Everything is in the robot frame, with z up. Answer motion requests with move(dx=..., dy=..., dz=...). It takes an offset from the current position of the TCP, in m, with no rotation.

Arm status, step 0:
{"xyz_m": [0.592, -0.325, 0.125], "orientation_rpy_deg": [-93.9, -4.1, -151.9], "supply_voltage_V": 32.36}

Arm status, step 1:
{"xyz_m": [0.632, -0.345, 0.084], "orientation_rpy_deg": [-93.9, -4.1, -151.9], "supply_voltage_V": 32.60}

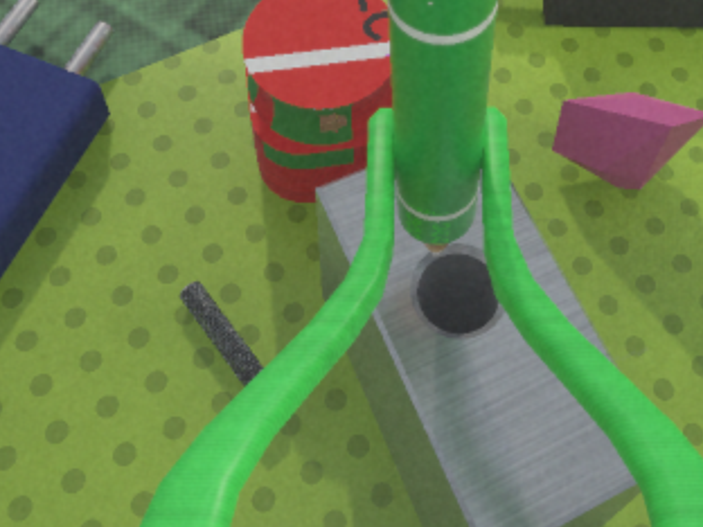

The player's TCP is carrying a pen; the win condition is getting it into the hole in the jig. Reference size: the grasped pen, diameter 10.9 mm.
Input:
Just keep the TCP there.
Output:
move(dx=0.000, dy=0.000, dz=0.000)
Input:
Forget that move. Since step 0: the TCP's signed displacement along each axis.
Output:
[0.040, -0.020, -0.041]
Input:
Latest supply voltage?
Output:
32.60 V
